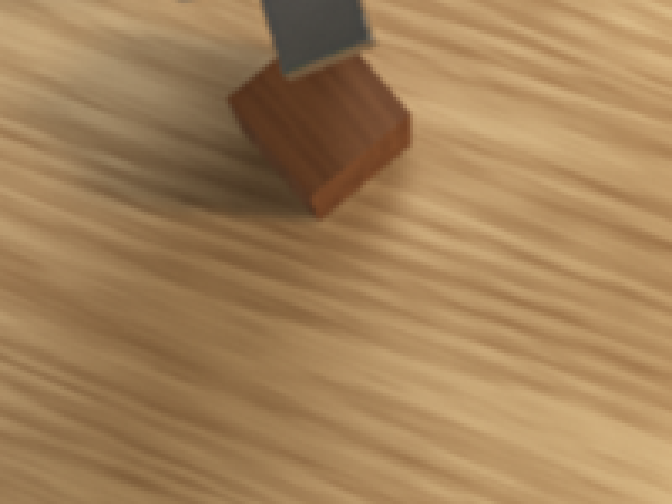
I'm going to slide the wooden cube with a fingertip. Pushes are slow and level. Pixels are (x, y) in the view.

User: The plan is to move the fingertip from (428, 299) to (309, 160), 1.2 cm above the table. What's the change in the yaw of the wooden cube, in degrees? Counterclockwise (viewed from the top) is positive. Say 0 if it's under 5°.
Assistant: -40
